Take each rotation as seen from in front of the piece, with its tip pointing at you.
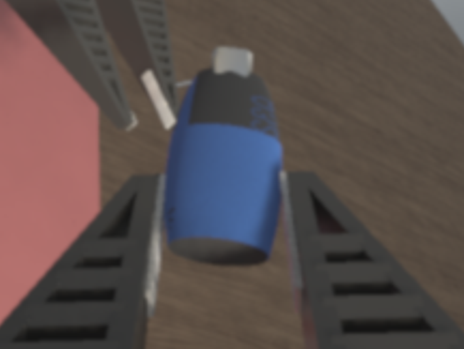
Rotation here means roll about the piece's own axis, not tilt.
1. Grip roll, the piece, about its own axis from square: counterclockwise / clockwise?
counterclockwise
